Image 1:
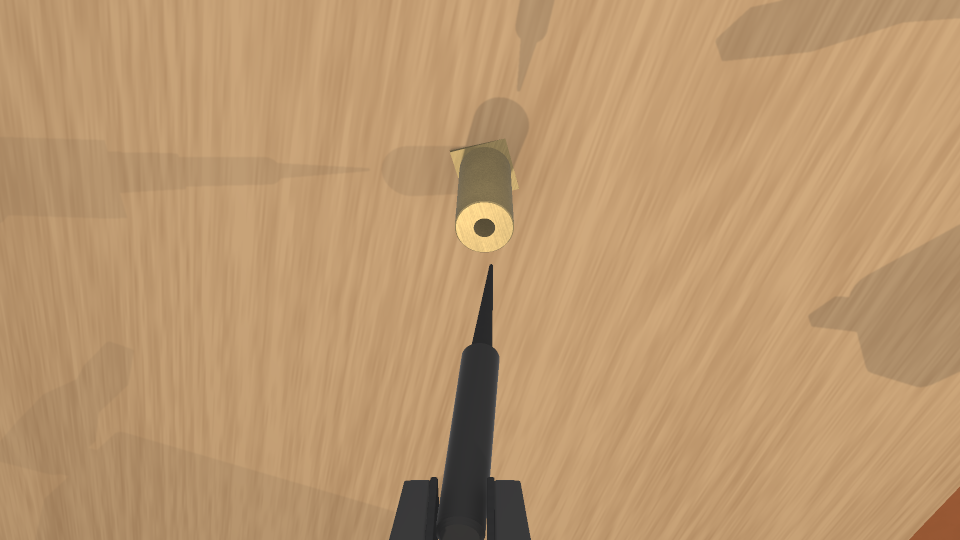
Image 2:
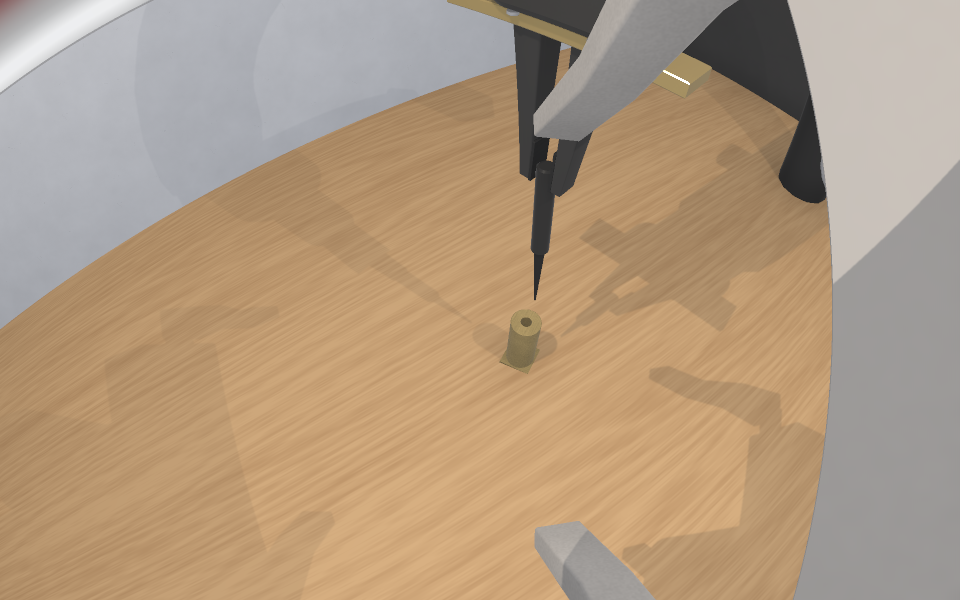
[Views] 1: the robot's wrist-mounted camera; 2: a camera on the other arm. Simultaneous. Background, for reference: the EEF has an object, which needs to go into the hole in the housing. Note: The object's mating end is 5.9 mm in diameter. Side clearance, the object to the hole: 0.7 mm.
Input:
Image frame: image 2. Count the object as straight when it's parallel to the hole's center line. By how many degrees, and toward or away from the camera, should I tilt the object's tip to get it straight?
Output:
2 degrees, away from the camera.

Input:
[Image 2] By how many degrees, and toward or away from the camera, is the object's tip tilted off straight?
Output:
2 degrees, toward the camera.

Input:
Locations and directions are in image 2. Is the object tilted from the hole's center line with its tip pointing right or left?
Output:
Right

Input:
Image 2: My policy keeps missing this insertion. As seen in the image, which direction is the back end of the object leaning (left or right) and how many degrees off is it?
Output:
Left, 3 degrees
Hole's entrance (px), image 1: (484, 227)
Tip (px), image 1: (491, 265)
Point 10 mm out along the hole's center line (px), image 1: (484, 242)
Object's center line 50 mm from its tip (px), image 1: (478, 372)
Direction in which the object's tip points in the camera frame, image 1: [0.06, -0.53, 0.84]
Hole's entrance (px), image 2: (526, 322)
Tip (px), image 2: (534, 299)
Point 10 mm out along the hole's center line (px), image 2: (527, 313)
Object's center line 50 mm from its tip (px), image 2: (540, 240)
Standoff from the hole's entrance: 26.2 mm
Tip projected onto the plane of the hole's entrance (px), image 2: (530, 322)
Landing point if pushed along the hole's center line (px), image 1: (491, 224)

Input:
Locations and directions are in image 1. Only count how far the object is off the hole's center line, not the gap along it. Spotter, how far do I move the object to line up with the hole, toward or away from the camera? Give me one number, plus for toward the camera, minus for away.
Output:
-1.3 mm

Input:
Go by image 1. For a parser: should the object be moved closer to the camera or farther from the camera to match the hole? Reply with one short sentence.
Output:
It should be moved farther from the camera.

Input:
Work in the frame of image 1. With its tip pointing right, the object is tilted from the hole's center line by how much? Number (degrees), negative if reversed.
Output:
4
